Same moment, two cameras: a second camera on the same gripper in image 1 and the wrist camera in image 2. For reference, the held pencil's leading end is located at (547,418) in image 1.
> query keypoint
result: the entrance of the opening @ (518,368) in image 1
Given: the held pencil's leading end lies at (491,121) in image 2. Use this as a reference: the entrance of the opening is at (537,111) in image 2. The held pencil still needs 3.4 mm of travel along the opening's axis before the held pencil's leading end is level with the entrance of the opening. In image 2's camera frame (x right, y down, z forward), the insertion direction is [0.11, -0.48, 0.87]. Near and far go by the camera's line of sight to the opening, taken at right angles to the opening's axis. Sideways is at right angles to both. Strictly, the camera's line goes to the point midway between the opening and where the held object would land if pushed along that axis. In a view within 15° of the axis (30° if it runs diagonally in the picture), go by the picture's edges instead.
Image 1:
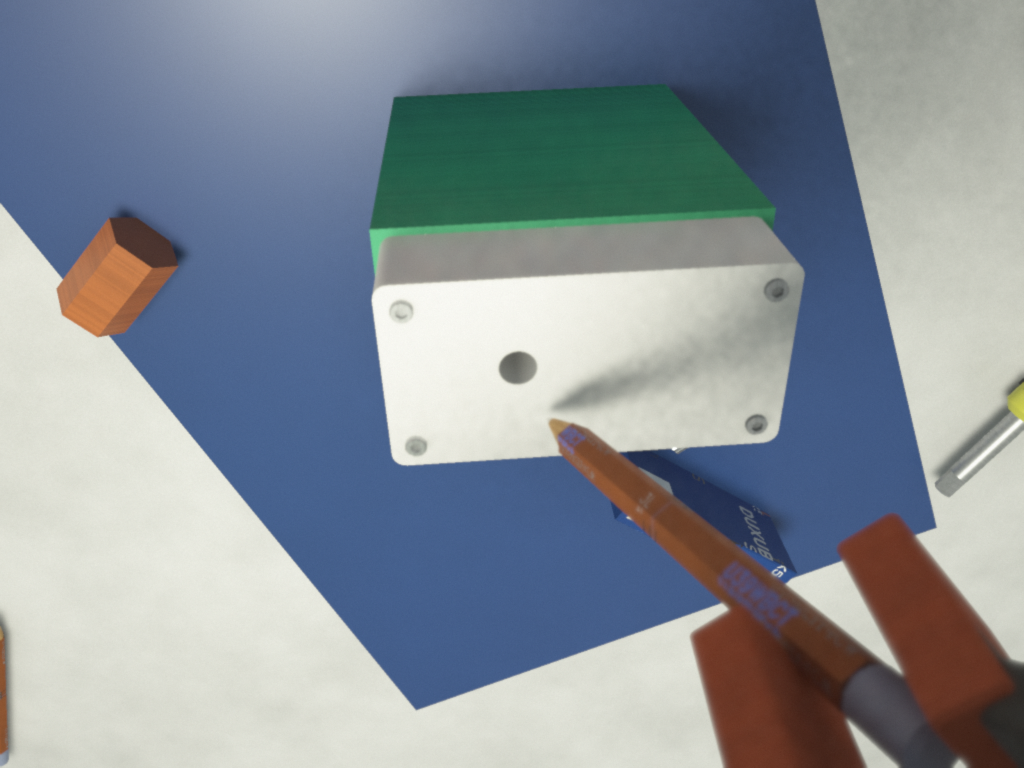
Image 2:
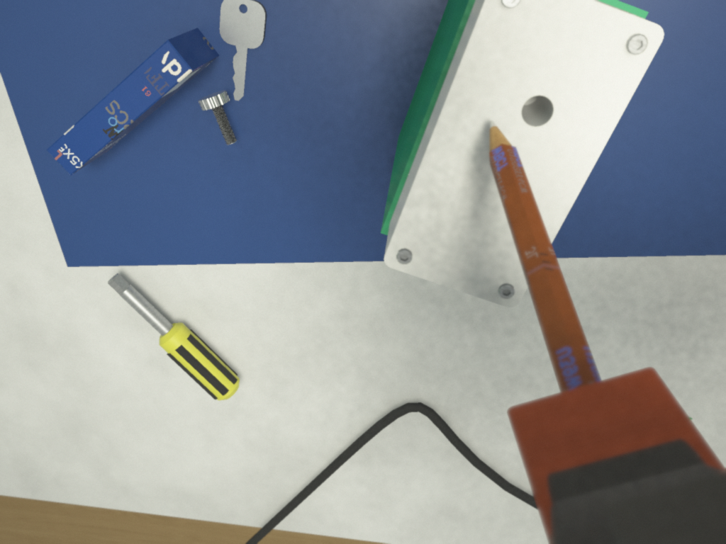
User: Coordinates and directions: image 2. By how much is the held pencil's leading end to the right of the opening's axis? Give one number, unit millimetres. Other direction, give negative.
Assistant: -11.5

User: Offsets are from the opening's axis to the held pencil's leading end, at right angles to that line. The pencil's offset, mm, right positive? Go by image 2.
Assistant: -11.5 mm

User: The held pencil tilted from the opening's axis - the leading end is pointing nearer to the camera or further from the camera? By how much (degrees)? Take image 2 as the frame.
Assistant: nearer, 21.3 degrees
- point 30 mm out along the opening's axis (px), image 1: (530,454)
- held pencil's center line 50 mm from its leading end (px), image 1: (659,513)
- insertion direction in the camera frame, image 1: [-0.07, -0.54, 0.84]
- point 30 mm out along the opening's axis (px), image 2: (556,145)
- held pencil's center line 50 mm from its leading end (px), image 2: (538,262)
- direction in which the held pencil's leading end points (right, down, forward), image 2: [-0.06, -0.75, 0.66]
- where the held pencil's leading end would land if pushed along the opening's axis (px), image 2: (490,118)
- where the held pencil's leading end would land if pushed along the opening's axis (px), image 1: (545,409)

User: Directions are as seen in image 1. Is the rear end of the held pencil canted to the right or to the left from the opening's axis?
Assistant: right

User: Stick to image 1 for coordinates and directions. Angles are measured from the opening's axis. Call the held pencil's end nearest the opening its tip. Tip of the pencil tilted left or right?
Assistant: Left
